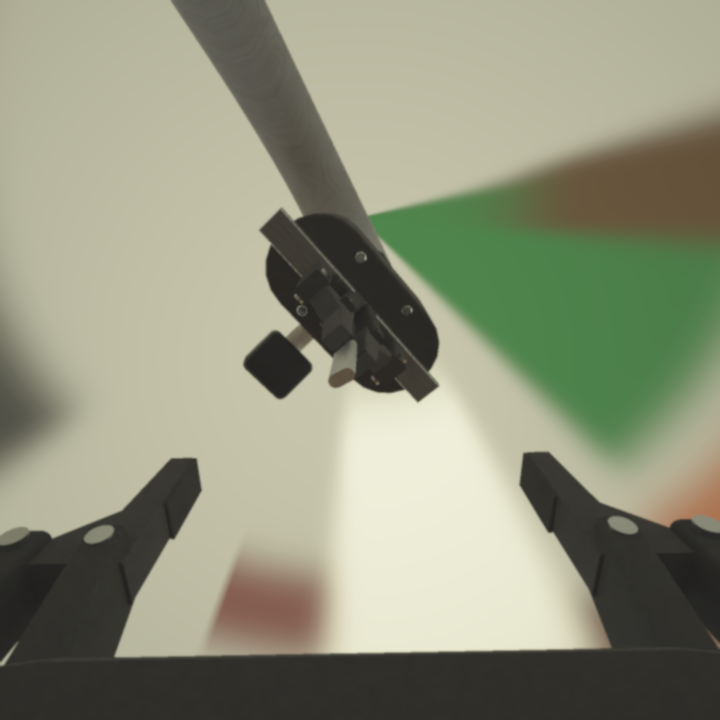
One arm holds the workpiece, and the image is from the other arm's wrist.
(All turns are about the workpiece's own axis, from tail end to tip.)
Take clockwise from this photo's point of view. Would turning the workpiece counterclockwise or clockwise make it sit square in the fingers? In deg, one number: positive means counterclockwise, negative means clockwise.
12
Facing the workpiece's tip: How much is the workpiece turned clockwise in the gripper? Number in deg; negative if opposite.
12
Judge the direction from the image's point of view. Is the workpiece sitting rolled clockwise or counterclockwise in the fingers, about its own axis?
clockwise
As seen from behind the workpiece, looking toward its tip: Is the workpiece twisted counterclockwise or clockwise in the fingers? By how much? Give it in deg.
counterclockwise, 12 degrees
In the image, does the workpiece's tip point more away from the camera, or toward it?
toward
